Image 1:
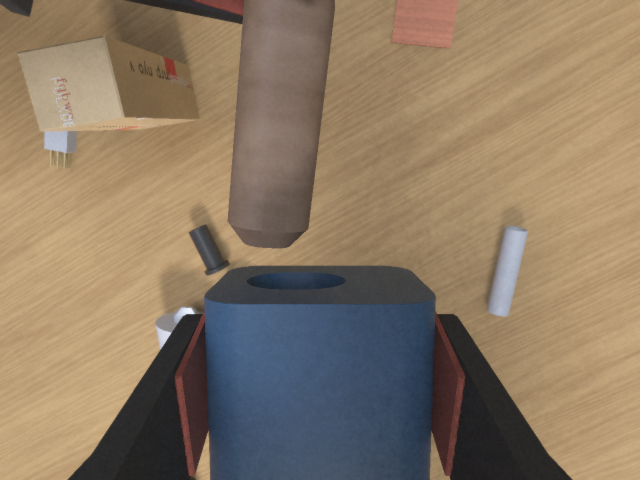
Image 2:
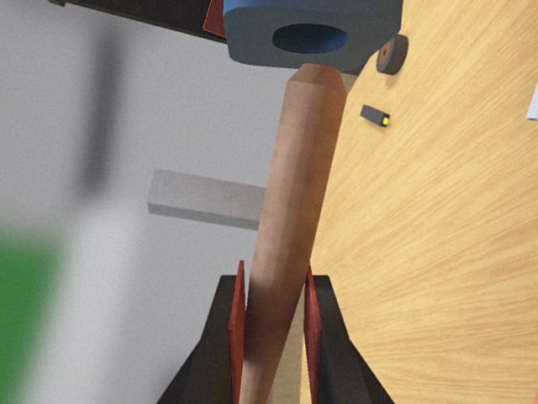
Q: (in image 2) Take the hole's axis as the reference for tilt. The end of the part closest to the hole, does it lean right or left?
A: It leans right.
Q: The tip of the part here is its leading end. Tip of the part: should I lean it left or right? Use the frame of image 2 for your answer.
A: Left.
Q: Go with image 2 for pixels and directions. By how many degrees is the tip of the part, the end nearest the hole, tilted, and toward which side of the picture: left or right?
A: 7.9° to the right
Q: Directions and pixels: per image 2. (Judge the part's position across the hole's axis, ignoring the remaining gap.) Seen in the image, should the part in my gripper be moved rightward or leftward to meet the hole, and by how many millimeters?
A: Leftward, 3 mm
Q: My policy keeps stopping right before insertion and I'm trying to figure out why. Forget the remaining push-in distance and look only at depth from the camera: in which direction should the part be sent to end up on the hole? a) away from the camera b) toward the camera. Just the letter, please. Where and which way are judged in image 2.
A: a
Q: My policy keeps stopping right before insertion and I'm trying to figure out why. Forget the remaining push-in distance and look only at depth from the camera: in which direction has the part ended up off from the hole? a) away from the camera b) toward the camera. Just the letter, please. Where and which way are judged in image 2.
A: b
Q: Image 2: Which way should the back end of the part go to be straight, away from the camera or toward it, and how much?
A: Toward the camera, 6.0 degrees.
